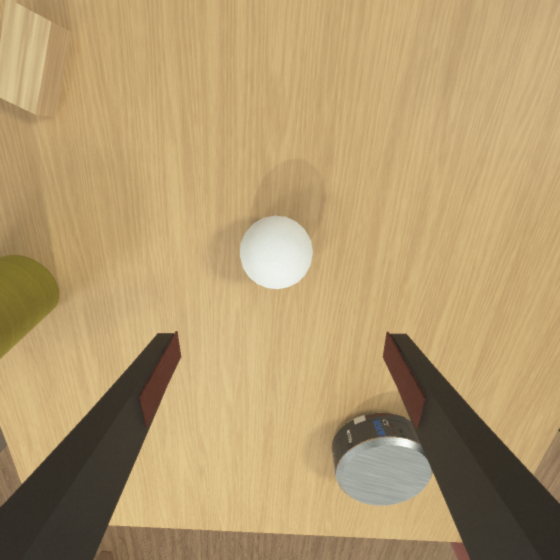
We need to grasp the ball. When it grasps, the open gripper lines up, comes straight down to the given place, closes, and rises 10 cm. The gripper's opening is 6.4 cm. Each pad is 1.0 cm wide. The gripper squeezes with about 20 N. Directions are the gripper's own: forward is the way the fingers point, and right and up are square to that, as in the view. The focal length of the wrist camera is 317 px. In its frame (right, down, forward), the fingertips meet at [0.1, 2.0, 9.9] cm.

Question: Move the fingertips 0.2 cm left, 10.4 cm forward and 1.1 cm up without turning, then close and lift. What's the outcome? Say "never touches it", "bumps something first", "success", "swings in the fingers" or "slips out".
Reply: slips out
